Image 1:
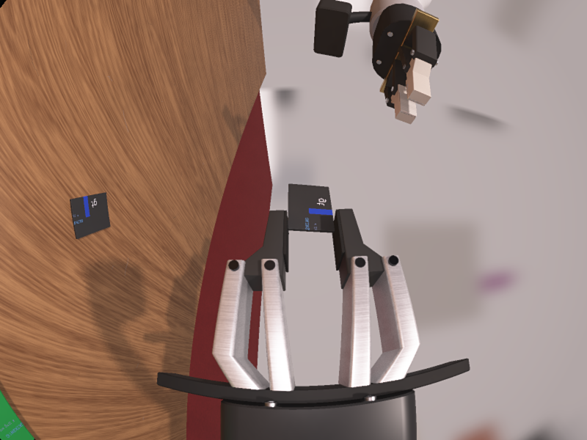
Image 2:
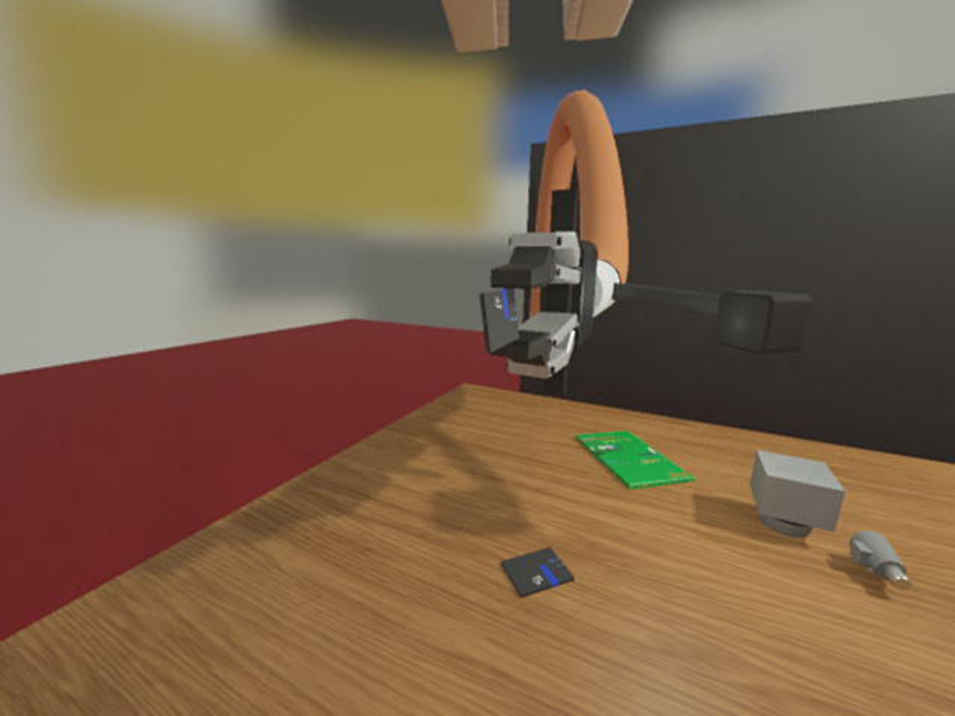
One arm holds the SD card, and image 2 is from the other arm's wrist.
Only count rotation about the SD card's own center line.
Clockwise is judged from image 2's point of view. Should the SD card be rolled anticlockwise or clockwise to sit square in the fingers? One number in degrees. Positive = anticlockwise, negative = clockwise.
-8
